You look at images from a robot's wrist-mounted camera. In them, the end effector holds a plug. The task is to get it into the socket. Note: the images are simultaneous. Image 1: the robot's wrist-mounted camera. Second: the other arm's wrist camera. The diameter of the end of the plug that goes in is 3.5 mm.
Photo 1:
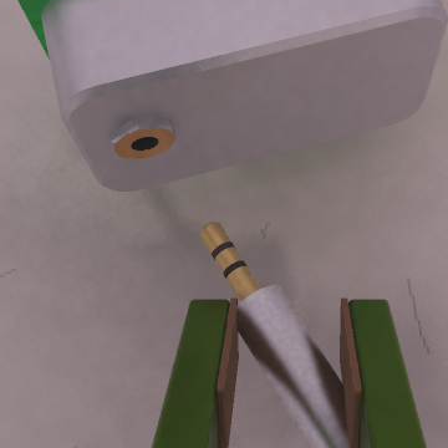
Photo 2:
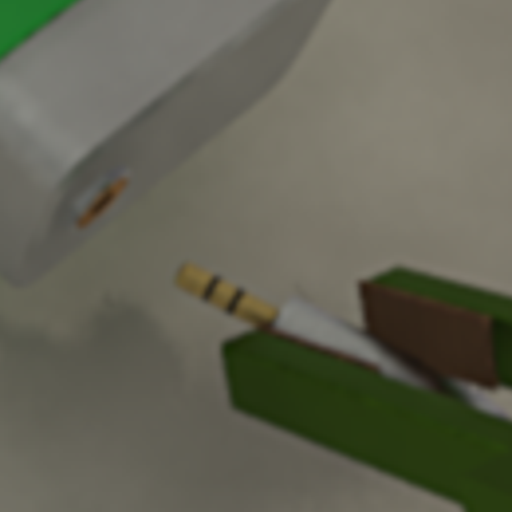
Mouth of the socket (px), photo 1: (144, 143)
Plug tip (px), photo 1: (208, 227)
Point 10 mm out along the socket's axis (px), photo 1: (159, 206)
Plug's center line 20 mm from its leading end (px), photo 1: (277, 338)
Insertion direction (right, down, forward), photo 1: [-0.27, -0.89, 0.36]
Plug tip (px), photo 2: (178, 272)
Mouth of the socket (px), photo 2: (102, 203)
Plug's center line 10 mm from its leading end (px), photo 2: (248, 308)
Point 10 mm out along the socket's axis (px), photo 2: (158, 257)
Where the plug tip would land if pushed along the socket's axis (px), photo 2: (116, 211)
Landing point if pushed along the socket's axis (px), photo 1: (190, 159)
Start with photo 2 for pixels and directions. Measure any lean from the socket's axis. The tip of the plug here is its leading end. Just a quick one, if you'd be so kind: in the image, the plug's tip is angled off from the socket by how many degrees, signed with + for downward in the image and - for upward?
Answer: +16°
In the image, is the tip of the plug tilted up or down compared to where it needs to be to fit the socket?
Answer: down
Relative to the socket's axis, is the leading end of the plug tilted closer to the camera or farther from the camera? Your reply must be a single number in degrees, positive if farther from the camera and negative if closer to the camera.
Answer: -4
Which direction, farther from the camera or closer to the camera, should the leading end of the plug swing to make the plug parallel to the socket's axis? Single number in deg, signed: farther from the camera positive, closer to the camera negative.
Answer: 4
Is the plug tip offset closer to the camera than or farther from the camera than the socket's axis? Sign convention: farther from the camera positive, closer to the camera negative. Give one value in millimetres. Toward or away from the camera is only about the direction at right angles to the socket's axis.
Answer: 10.3
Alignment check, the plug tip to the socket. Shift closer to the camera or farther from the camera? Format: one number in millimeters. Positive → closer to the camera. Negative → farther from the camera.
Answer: 10.3
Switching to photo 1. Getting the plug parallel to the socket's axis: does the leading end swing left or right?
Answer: Right
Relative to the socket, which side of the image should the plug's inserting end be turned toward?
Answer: Right
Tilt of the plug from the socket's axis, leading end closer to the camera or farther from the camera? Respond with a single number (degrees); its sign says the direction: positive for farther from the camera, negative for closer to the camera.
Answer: 6
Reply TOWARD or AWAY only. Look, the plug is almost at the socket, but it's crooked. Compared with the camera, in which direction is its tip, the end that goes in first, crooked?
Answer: AWAY
